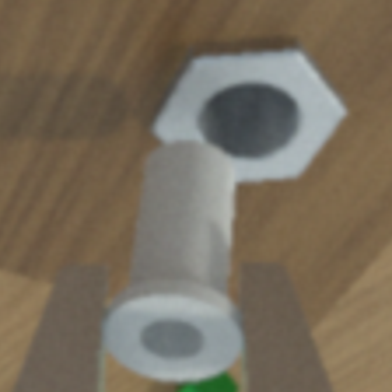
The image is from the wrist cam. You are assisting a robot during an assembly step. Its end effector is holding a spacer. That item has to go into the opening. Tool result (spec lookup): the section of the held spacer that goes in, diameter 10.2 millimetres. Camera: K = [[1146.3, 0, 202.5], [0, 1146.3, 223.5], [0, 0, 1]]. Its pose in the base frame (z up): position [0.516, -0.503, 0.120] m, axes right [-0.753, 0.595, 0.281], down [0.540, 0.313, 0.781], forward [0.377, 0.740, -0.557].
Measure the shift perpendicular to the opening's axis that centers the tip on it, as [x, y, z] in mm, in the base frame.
[-5.5, 4.6, 1.8]

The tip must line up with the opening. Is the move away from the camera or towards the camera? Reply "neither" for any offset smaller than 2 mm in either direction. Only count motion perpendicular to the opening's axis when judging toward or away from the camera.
neither

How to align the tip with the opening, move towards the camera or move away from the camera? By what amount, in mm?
away, 1 mm

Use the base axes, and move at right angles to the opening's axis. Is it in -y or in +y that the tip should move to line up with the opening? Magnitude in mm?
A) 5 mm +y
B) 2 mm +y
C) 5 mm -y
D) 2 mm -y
A

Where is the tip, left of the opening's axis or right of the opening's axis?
left

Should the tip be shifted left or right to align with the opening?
right

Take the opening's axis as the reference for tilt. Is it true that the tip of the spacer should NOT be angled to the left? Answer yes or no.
no

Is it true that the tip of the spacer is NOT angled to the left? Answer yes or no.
yes

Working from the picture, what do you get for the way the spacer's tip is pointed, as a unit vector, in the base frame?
[-0.18, 0.31, -0.93]

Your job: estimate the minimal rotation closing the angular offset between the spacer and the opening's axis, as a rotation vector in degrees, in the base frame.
[-5, -4, -1]

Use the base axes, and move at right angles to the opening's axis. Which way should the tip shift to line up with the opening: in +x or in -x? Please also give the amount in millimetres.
-x, 5 mm
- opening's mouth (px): (249, 123)
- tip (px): (189, 172)
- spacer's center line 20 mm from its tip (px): (175, 311)
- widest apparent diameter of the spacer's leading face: 90 px
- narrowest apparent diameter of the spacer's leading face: 64 px
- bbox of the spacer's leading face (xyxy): [144, 139, 234, 204]
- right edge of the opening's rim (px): (300, 118)
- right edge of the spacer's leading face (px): (234, 172)
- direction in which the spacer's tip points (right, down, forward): [0.06, -0.73, 0.68]
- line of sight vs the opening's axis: 43°
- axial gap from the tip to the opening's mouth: 8 mm
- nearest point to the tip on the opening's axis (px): (254, 171)
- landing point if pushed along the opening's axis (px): (186, 124)
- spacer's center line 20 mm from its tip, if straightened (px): (197, 312)
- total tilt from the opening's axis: 6°
